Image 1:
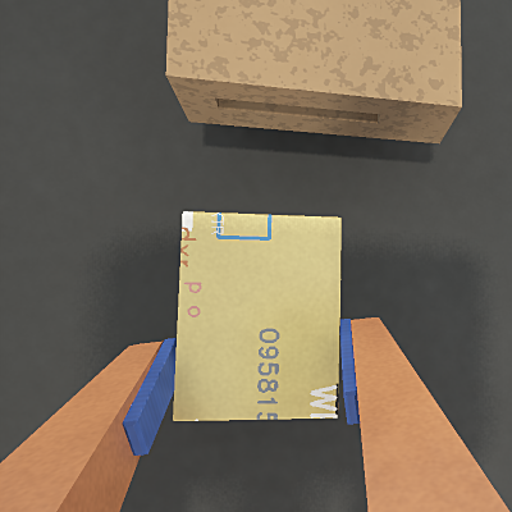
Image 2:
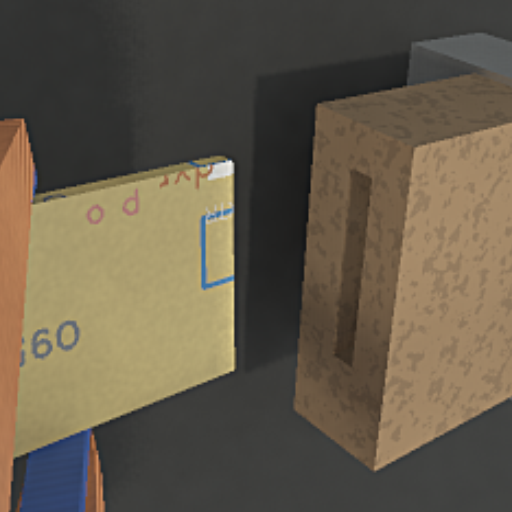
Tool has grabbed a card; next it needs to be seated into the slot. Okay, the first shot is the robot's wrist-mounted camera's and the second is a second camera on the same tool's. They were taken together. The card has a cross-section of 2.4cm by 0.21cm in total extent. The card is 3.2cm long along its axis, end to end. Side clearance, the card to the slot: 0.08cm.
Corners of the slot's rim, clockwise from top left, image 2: (350, 167), (372, 178), (352, 367), (332, 354)
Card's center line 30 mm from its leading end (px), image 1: (259, 405)
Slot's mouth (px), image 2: (351, 271)
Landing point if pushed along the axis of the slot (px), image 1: (266, 110)
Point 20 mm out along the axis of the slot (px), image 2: (213, 320)
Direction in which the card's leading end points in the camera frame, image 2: [0.72, -0.23, 0.66]
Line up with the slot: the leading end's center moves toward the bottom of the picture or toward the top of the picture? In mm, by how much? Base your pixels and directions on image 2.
Down, 4.9 mm
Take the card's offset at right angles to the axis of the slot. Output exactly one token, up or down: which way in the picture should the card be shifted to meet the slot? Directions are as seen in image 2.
down
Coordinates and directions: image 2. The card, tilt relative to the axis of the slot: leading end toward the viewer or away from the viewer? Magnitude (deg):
Away, 1°
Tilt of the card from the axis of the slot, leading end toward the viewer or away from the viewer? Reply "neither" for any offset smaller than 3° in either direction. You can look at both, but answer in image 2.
neither
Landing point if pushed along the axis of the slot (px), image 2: (350, 228)
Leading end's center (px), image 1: (265, 215)
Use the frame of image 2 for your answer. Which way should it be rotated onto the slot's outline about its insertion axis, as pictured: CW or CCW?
CW
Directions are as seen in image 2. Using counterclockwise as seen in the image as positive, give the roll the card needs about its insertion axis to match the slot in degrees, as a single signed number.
-5
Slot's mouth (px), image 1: (300, 111)
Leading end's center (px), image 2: (228, 266)
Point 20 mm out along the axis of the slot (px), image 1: (299, 231)
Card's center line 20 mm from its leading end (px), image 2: (53, 320)
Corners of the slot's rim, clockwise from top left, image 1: (215, 98), (380, 114), (377, 123), (218, 108)
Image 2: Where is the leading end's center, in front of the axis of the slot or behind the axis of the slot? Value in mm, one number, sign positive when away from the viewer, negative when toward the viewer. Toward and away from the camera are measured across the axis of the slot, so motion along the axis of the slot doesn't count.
-2.3
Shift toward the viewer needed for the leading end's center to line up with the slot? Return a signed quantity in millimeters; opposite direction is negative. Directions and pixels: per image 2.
-2.3
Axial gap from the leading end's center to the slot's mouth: 17.5 mm
